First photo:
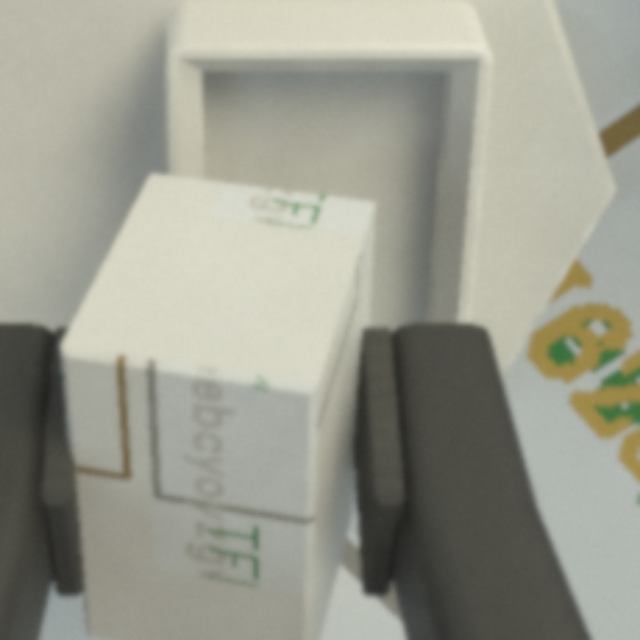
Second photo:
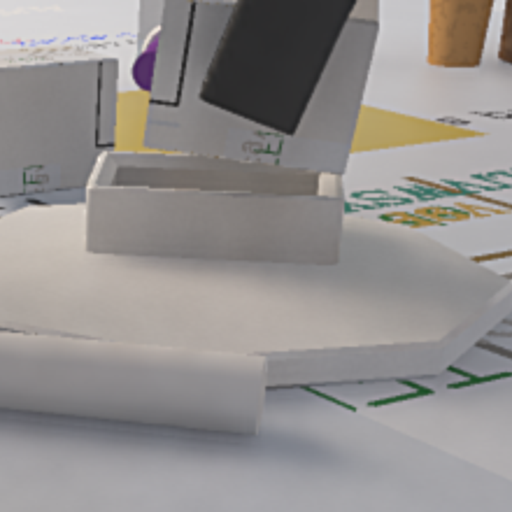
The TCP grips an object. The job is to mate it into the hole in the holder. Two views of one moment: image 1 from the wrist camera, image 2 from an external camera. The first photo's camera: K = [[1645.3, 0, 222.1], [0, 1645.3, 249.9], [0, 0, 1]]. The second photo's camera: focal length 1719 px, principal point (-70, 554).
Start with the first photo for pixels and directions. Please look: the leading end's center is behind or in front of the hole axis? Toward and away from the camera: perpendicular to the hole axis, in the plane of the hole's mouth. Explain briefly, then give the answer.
The first photo: leading end at (262, 331), hole at (322, 250)
The second photo: leading end at (245, 135), hole at (216, 172)
Let g be the gap along the axis, d the offset away from the first photo's camera, and s the offset to the right in the first photo
s ≈ -6.0 mm
In the first photo it looks 6.6 mm out along the axis: 0.5 g + 0.86 d + 0.03 s = 6.6
In the second photo it looks 6.0 mm out along the axis: 0.98 g + 0.02 d + 0.21 s = 6.0
Solving: g = 7.3 mm, d = 3.6 mm
Answer: Behind
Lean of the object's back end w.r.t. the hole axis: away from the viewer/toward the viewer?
Away
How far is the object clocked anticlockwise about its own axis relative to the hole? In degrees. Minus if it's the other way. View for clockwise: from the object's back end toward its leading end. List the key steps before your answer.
Across its leading end, its midline runs from (164, 316) to (363, 345)
Matched to the hole, that would run from (164, 316) to (363, 345)
So it's rolled about 0°
Answer: 0
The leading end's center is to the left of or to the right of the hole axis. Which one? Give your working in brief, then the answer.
Leading end at (262, 331), hole at (322, 250)
Gap along the axis ≈ 7.4 mm
Pushed straight in, it lands at (261, 288)
Its miss has a component of 64.1 px to the left
Scale that way ≈ 10.73 px/mm
Offset = 64.1 / 10.73 = 6.0 mm
Answer: Left
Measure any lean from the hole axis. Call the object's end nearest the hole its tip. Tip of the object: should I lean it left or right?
Left.
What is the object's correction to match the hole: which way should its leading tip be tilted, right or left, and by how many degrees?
Left, 15 degrees
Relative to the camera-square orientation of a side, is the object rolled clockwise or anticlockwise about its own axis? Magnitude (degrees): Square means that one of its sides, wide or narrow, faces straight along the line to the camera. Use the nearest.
Anticlockwise, 16 deg
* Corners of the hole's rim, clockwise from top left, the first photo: (201, 79), (455, 80), (430, 403), (203, 402)
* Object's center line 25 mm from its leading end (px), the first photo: (190, 525)
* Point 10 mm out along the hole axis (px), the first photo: (328, 307)
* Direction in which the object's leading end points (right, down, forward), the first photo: [0.24, -0.57, 0.79]
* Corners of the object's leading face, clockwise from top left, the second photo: (155, 98), (341, 124), (340, 175), (145, 147)
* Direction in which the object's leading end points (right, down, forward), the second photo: [-0.06, 0.76, 0.64]
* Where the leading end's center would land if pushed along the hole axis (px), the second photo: (241, 181)
